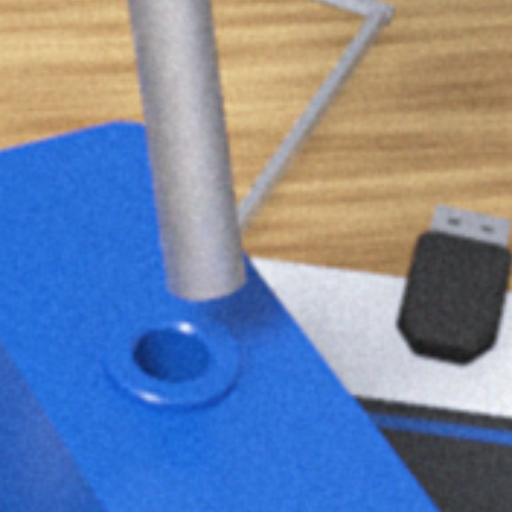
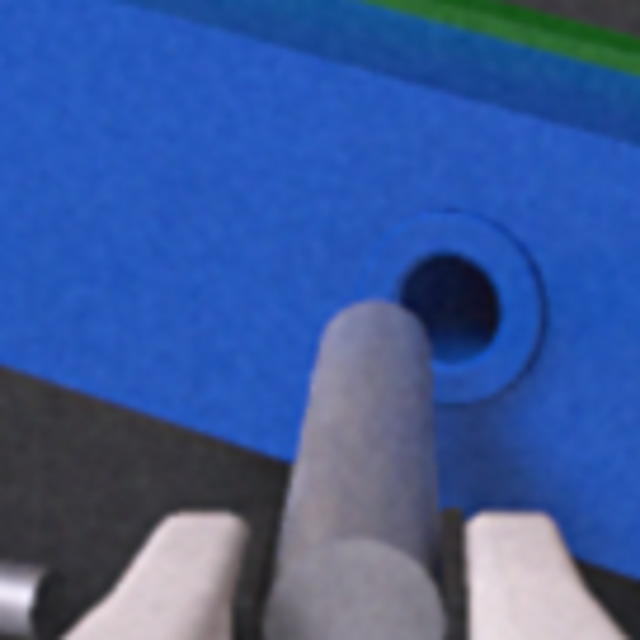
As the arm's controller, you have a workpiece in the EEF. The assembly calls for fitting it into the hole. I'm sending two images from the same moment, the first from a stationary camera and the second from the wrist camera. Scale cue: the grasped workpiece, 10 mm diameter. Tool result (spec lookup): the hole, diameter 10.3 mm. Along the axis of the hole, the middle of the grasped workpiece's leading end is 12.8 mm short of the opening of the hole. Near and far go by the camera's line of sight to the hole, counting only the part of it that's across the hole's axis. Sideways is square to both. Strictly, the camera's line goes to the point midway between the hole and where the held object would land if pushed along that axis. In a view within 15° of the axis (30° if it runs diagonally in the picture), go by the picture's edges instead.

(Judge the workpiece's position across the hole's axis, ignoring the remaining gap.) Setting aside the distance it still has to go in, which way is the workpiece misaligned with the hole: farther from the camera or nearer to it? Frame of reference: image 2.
Farther

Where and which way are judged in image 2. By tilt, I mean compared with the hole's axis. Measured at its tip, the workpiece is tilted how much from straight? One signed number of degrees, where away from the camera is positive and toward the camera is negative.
+19°

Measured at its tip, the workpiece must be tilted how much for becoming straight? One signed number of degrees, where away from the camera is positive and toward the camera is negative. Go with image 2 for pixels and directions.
-19°

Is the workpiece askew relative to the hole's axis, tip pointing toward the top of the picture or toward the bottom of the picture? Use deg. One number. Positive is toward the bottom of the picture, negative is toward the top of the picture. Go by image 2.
-10

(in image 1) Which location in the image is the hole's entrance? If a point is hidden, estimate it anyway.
(172, 351)

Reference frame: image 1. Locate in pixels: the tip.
(206, 282)

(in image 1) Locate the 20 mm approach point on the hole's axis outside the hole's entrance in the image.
(188, 237)

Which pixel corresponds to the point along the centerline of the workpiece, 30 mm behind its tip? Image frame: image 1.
(176, 59)

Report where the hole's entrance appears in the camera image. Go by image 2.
(447, 311)

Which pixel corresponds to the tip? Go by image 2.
(375, 356)

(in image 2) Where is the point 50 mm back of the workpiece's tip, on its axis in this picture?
(363, 504)

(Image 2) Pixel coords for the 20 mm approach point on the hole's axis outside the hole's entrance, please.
(364, 345)

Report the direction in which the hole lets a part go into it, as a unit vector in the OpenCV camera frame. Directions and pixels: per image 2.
[0.34, -0.17, 0.93]

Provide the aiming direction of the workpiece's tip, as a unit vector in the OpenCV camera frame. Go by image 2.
[-0.03, -0.20, 0.98]

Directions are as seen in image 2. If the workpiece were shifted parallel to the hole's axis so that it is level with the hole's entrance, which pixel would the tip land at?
(427, 334)

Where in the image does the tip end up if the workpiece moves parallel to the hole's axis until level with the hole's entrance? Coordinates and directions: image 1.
(195, 353)

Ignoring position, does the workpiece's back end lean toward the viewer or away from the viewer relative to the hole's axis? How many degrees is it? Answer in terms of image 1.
Away, 16°
